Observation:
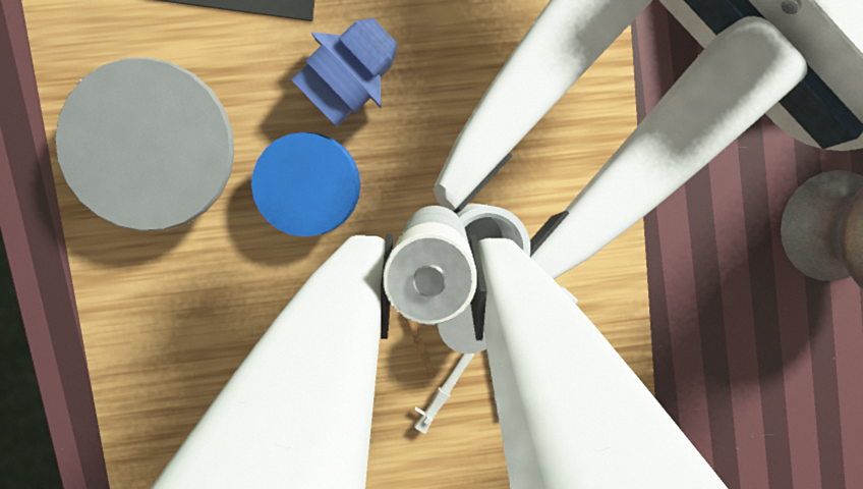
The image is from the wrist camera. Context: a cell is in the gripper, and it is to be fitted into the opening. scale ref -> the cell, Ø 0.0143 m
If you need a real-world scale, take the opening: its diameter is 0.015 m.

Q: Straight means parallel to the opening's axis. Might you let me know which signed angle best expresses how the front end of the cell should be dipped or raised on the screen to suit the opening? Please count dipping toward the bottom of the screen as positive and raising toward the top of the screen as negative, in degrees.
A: +3.6°
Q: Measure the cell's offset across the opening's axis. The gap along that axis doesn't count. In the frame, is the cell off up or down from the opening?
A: up
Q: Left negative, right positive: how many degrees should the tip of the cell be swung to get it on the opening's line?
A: -2.9°
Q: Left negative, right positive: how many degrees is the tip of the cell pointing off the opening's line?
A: 2.9°
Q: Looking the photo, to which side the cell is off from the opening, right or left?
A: Left
